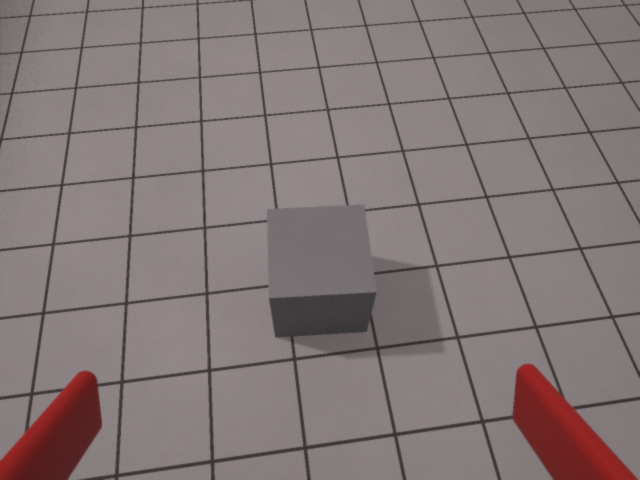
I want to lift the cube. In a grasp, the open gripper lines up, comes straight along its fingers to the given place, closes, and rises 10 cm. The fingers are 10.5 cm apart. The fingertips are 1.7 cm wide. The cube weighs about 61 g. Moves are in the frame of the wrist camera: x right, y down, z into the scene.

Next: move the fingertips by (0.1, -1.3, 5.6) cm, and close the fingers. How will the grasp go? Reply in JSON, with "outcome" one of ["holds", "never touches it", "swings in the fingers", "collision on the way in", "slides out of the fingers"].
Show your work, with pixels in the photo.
Open fingertips: (168, 316) and (457, 313)
Their height above the table: 4.4 cm
Way in: clear.
Between the pads: nothing. They close 0.8 cm short of it.
Answer: {"outcome": "never touches it"}

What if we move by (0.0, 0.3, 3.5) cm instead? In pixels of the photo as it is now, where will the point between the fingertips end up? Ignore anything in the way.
(311, 372)

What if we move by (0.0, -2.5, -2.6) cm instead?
(306, 311)

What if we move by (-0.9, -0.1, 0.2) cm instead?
(275, 389)

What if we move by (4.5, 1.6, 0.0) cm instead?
(484, 459)
